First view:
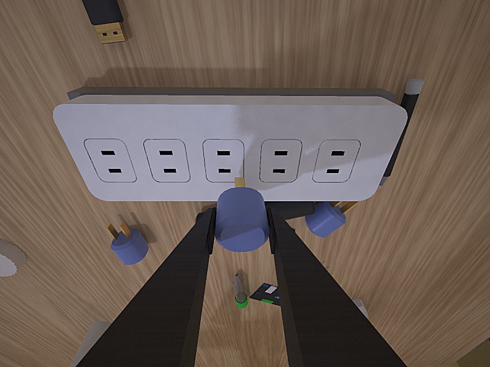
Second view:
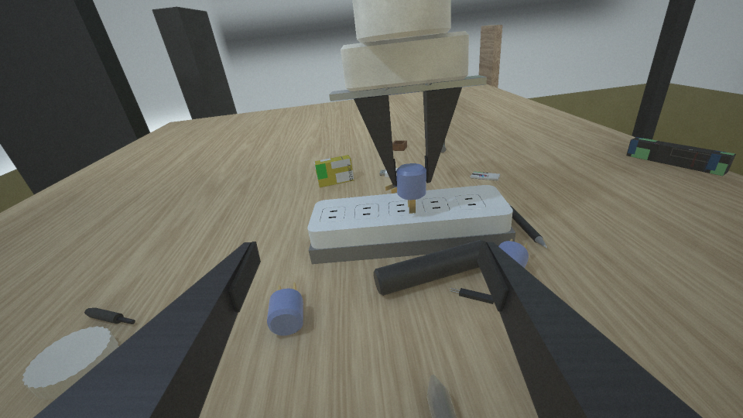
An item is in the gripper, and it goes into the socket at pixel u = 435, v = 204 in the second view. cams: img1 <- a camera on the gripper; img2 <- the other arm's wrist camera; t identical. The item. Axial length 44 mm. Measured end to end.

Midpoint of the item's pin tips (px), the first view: (239, 186)
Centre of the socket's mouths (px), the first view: (279, 162)
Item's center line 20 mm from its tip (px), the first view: (240, 206)
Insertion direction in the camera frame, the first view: [-0.01, -0.58, 0.81]
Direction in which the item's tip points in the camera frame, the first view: [-0.05, -0.58, 0.81]
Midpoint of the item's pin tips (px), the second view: (411, 210)
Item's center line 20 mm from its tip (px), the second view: (411, 191)
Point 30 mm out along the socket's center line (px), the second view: (434, 177)
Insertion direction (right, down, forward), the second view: [0.10, 0.87, 0.48]
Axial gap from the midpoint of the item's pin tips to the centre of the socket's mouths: 0.0049 m
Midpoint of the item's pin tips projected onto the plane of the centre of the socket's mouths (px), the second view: (411, 214)
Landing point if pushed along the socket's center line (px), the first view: (239, 181)
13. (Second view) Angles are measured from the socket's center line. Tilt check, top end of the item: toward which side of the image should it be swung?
Left
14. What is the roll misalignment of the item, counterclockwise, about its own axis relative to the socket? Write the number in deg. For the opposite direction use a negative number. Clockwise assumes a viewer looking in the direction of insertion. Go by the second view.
0
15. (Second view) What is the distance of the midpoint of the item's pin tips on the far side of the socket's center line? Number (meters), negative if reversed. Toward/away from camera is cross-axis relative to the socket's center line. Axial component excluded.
-0.0178
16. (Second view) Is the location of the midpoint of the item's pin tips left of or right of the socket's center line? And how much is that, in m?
Left, 0.0234 m
